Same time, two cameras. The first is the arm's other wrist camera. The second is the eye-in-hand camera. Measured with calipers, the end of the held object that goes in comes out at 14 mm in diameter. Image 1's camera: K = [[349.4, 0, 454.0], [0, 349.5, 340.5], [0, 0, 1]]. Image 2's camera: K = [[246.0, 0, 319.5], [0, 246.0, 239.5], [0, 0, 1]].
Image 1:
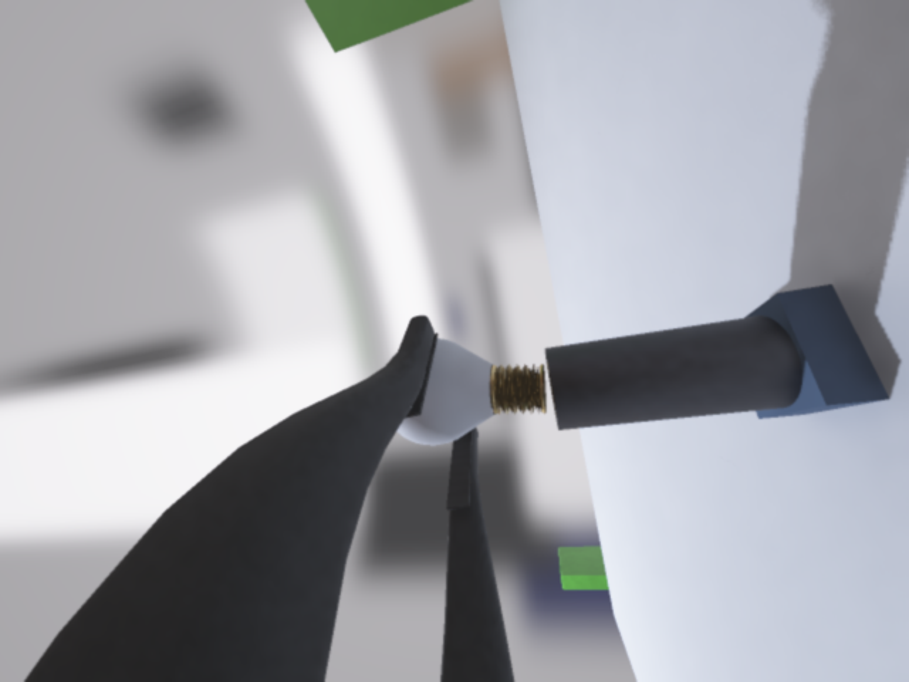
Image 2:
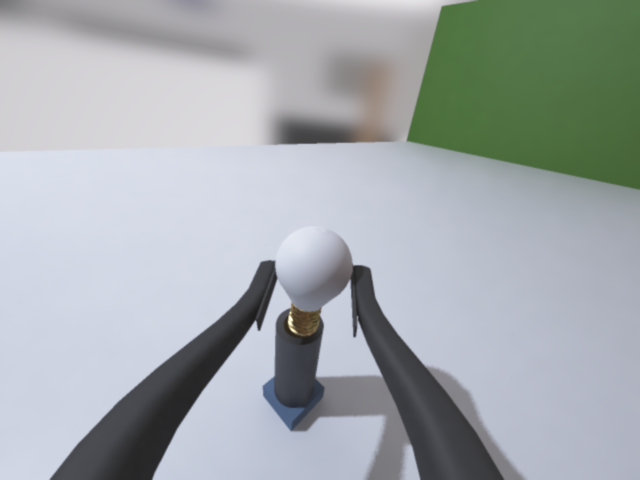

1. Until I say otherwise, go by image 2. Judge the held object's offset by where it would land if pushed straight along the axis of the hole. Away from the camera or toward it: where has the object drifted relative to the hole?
Toward it

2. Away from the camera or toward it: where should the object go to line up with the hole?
Away from it

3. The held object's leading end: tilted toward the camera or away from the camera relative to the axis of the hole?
toward

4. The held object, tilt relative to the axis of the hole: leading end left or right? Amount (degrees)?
3.7 degrees left

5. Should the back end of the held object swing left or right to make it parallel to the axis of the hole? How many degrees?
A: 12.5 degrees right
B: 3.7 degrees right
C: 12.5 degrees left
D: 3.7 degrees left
D

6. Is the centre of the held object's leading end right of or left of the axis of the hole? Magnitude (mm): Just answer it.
1 mm right

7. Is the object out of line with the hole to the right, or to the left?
right
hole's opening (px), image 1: [551, 388]
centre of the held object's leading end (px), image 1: [545, 388]
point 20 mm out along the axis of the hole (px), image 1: [479, 397]
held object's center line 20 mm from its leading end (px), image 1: [472, 389]
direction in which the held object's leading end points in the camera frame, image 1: [0.96, -0.05, -0.27]
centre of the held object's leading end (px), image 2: [302, 324]
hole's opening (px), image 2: [299, 324]
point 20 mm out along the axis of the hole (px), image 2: [303, 291]
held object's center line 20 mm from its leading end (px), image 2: [309, 288]
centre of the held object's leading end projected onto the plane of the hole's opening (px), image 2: [302, 327]
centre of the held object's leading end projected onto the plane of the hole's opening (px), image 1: [551, 387]
